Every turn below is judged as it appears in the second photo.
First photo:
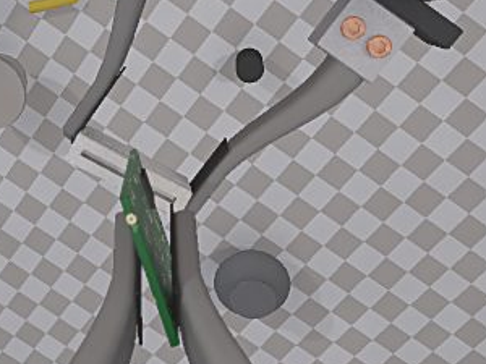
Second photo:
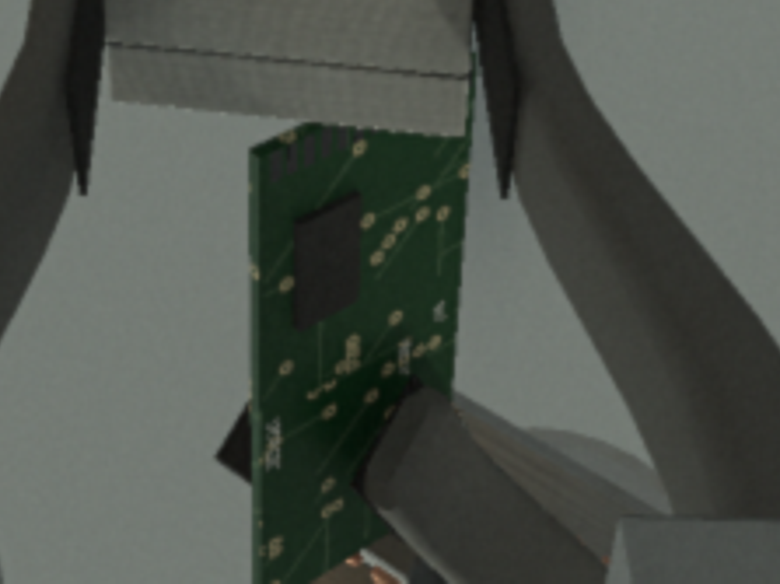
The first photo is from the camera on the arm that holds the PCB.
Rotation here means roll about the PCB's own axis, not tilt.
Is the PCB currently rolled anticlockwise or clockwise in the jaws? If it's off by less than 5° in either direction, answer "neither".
clockwise
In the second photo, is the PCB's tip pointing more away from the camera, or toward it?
toward
